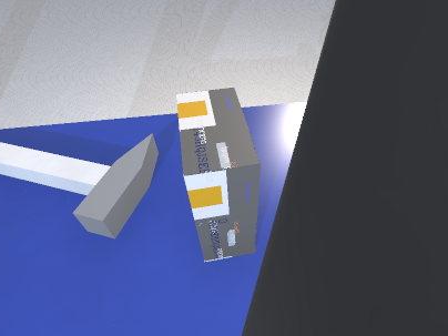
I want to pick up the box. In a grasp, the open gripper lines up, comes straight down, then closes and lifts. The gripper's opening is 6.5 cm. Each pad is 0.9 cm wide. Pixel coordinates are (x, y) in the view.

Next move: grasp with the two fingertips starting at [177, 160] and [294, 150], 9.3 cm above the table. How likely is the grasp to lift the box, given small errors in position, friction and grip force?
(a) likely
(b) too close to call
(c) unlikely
a
